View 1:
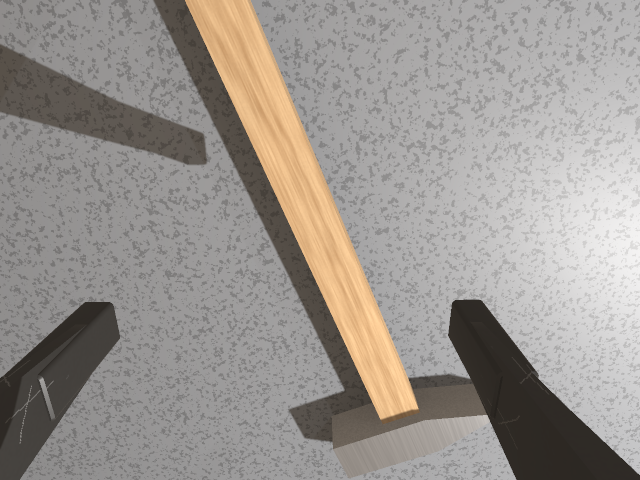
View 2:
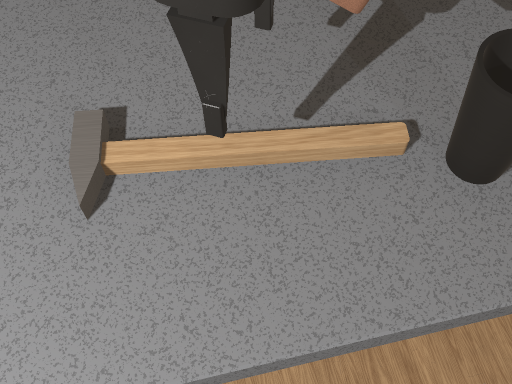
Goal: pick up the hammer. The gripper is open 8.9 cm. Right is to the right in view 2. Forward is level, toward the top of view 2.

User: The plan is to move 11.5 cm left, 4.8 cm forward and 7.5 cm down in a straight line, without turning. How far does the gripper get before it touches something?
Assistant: About 11.2 cm
